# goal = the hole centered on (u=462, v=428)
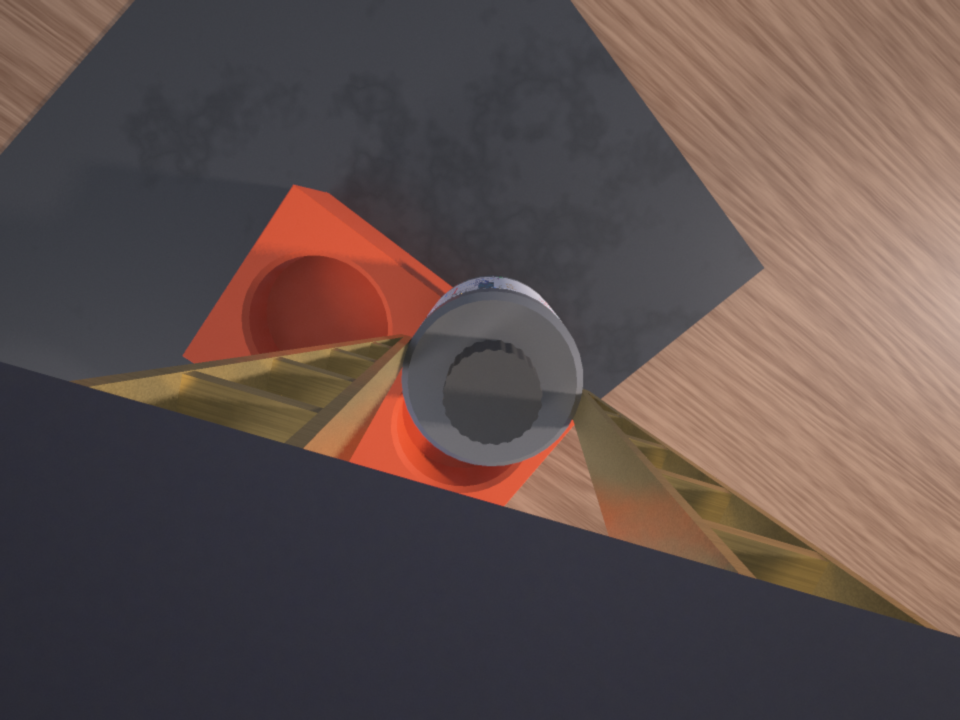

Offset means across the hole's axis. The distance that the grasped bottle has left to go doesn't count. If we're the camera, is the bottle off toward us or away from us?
toward us
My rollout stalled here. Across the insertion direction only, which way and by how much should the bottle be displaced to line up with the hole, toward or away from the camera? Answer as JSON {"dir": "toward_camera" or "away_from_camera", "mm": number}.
{"dir": "away_from_camera", "mm": 35.8}
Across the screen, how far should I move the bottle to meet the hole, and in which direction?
12.1 mm to the left
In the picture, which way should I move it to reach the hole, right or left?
left
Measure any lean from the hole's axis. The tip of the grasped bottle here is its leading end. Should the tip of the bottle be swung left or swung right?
It should be swung left.
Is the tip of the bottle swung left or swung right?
It's swung right.
